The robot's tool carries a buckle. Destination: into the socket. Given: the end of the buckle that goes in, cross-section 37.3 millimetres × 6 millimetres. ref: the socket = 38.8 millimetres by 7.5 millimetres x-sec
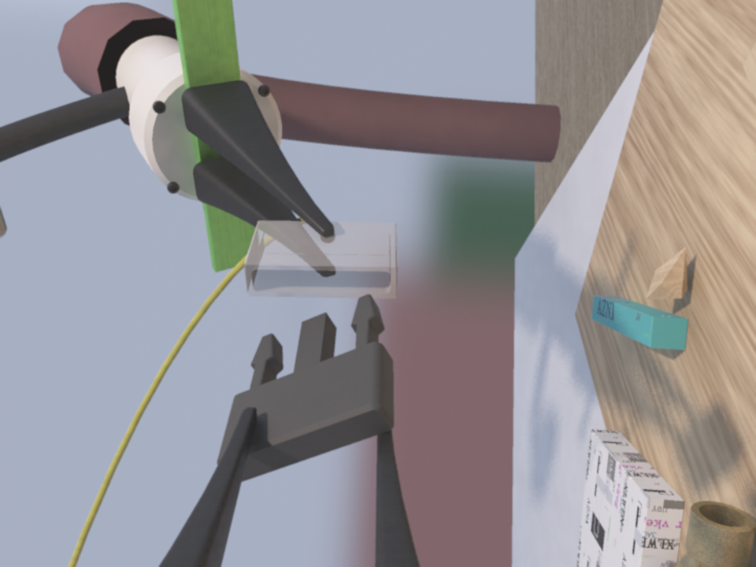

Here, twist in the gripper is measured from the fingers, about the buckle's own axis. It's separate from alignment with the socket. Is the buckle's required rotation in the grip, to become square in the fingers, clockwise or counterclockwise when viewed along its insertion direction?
Clockwise

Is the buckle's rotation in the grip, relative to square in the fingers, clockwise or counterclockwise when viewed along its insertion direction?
Counterclockwise

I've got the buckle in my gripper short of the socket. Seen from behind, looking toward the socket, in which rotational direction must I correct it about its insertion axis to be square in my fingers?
Clockwise

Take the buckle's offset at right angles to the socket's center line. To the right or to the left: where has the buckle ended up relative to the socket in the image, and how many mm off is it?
To the right, 1.1 mm

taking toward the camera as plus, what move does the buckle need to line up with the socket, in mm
+5.5 mm

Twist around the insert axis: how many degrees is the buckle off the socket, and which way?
27°, counterclockwise

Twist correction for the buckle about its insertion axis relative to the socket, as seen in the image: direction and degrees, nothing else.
clockwise 27°
